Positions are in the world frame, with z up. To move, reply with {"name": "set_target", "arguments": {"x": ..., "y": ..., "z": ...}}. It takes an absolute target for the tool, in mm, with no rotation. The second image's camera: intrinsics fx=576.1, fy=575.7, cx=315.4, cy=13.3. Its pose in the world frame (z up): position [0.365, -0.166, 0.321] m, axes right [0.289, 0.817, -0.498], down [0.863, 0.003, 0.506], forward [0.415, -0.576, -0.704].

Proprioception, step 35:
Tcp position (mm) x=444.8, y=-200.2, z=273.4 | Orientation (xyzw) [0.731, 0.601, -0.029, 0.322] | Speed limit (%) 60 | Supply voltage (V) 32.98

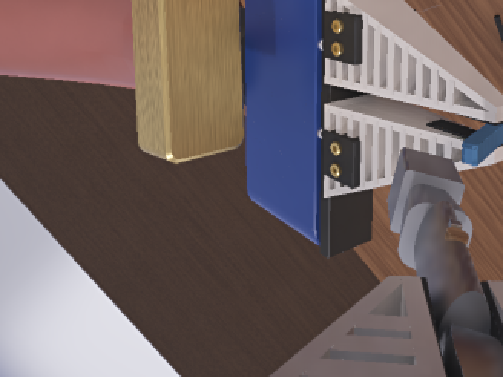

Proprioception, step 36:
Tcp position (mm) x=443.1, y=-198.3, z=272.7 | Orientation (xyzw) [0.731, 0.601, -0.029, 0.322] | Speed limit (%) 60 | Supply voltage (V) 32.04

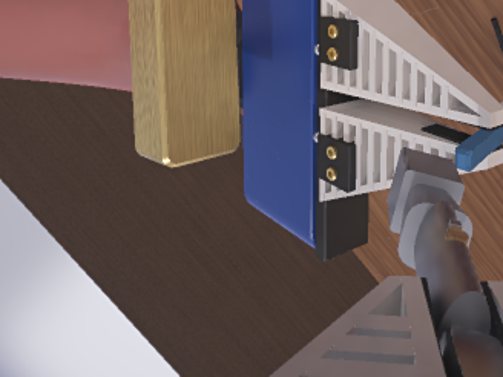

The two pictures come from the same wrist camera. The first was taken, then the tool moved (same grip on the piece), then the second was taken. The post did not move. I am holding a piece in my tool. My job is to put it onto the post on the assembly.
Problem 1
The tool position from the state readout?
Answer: x=443.1, y=-198.3, z=272.7
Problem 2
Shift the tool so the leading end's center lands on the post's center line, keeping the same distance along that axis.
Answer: {"name": "set_target", "arguments": {"x": 445.5, "y": -197.6, "z": 273.8}}
